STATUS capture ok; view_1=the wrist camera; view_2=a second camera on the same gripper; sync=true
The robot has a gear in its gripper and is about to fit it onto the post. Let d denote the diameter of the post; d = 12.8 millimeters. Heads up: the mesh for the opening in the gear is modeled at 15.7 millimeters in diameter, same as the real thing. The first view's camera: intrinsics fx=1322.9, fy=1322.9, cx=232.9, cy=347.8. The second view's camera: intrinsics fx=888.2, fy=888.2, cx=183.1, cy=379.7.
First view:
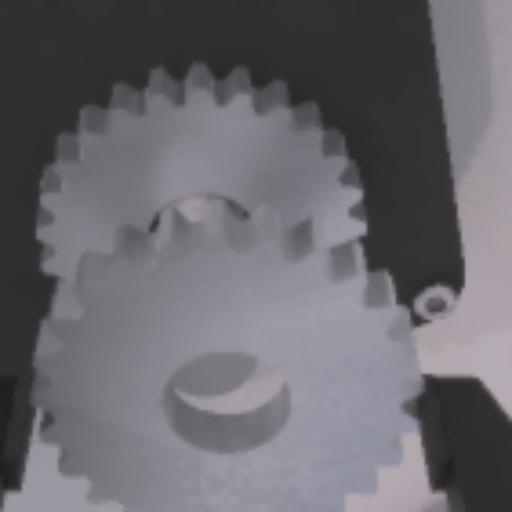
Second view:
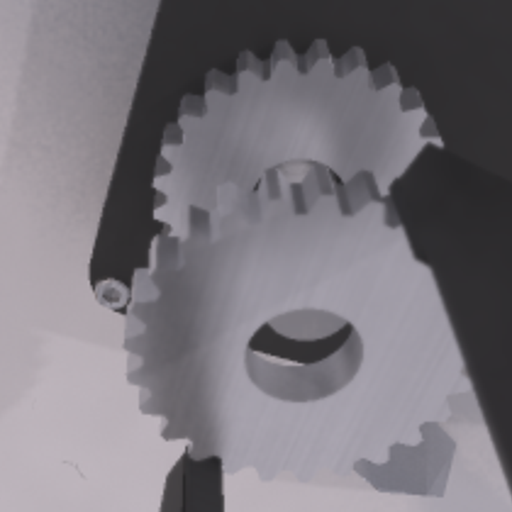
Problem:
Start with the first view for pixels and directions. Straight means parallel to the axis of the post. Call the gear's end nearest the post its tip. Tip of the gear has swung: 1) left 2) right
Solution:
2
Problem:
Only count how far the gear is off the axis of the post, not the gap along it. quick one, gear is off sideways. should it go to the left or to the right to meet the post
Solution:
to the left
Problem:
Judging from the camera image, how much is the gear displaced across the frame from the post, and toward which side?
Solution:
2.5 mm toward the right
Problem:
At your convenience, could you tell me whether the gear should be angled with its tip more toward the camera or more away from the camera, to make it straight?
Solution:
Toward
